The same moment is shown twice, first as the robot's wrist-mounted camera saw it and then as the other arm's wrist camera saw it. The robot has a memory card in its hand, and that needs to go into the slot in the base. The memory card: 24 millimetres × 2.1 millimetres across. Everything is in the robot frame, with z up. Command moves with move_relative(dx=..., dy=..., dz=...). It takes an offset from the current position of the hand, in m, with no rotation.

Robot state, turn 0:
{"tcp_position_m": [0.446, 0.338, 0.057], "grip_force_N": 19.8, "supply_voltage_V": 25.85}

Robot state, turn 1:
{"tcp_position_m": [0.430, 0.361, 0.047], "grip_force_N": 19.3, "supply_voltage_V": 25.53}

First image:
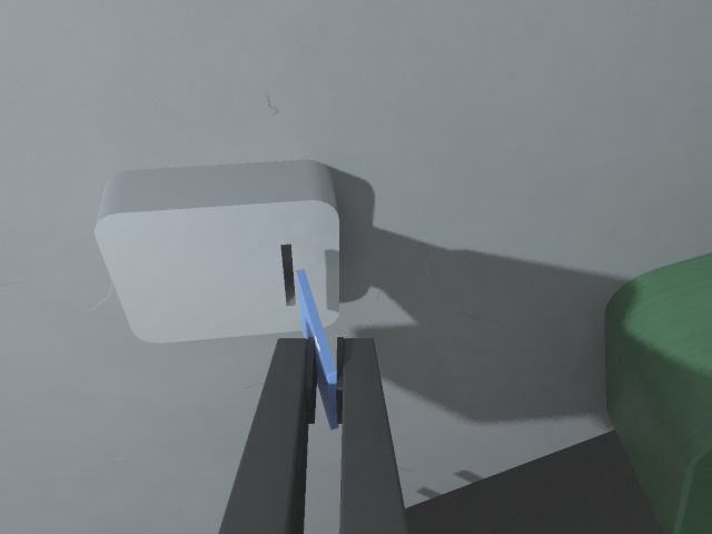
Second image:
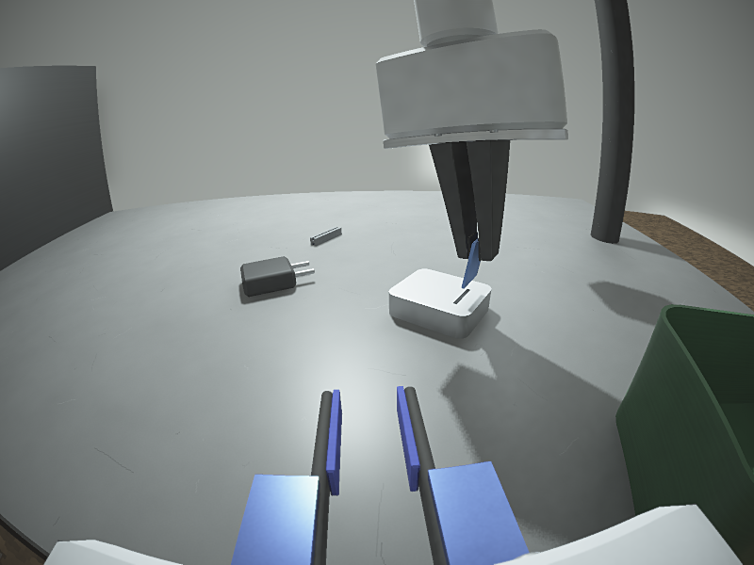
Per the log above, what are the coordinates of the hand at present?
[0.430, 0.361, 0.047]
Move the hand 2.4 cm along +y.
move_relative(dx=0.000, dy=0.024, dz=0.000)
